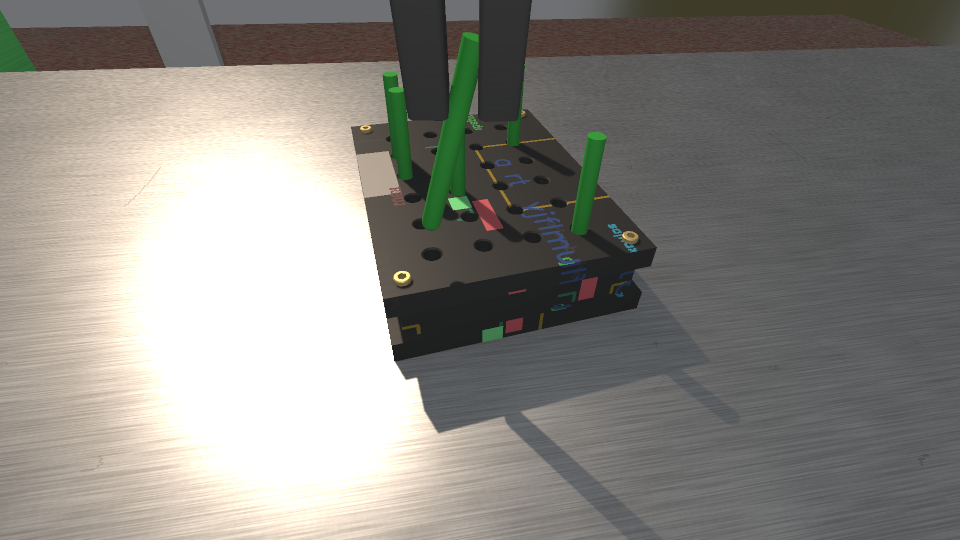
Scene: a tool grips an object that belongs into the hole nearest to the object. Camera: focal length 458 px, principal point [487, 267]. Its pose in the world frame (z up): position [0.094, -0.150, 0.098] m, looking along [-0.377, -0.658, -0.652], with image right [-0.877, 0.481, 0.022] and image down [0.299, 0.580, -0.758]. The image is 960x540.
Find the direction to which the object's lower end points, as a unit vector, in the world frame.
[0.20, -0.13, -0.97]

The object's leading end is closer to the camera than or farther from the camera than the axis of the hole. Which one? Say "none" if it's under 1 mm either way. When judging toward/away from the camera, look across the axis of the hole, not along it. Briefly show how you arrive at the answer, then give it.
Lower end at [429, 228], hole at [432, 253]
Gap along the axis ≈ 10.5 mm
Pushed straight in, it lands at [432, 260]
Its miss has a component of 6.8 px closer to the camera
Scale that way ≈ 2.35 px/mm
Offset = 6.8 / 2.35 = 2.9 mm
Answer: closer

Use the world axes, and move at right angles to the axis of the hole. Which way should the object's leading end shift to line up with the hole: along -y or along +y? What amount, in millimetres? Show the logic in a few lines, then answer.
Move right ≈ 0.2 mm, along [-0.93, 0.36, 0.00]
Move farther from the camera ≈ 2.9 mm, along [-0.36, -0.93, 0.00]
y: 0.2 × 0.36 + 2.9 × -0.93 = -2.6 mm
Answer: -y, 2.6 mm

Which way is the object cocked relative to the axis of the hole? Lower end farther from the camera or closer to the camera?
farther

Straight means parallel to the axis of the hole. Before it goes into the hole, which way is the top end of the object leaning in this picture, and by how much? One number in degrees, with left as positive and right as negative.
-14°

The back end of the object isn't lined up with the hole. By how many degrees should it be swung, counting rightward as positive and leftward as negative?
-14°

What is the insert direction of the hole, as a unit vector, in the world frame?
[0.00, 0.00, -1.00]

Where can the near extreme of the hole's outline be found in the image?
[432, 259]

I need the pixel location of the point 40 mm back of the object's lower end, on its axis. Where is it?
[467, 70]

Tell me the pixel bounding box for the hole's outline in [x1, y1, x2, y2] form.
[422, 248, 441, 259]

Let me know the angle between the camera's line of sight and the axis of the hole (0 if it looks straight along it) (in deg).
51°

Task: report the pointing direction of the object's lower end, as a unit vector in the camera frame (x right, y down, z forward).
[-0.26, 0.72, 0.64]

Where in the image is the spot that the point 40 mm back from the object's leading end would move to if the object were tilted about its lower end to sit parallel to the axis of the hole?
[417, 61]
